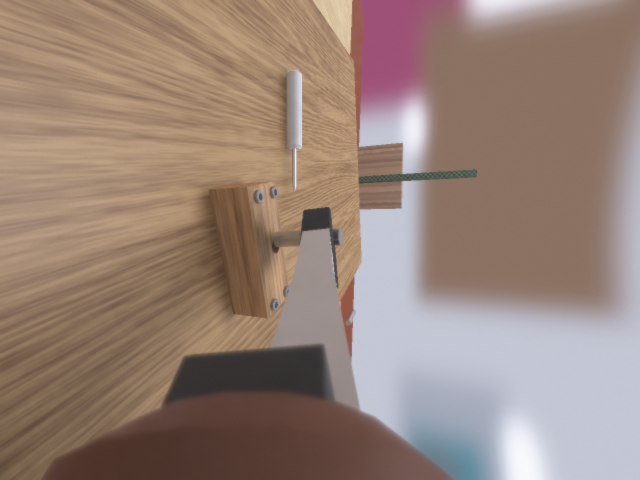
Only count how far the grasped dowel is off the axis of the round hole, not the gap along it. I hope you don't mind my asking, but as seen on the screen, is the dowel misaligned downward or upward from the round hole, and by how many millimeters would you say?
Upward, 4 mm

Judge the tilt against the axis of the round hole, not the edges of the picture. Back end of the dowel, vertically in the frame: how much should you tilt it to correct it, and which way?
3°, down

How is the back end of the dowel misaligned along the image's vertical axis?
Tilted up

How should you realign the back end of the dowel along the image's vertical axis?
Tilt it down

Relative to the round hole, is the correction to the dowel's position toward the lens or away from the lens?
Away from the lens

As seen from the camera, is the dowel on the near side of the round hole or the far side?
near

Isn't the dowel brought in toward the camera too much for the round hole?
Yes
